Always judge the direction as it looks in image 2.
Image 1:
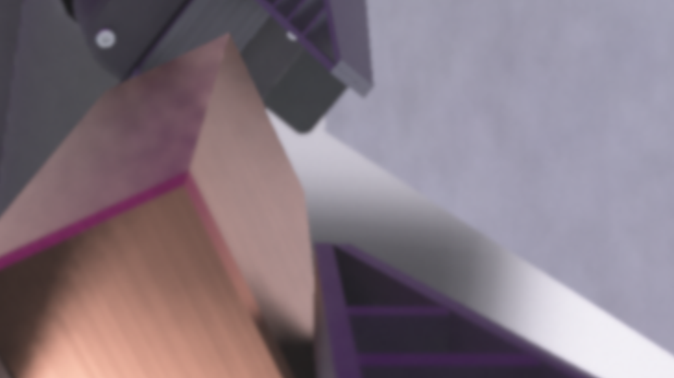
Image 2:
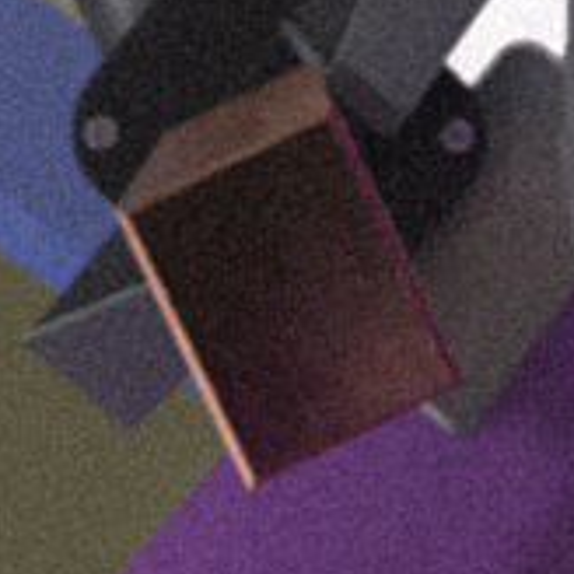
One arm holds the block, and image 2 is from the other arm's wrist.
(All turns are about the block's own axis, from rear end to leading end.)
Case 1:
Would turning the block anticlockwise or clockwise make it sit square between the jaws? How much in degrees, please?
24.8° anticlockwise
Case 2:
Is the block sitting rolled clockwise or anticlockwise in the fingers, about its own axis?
Clockwise
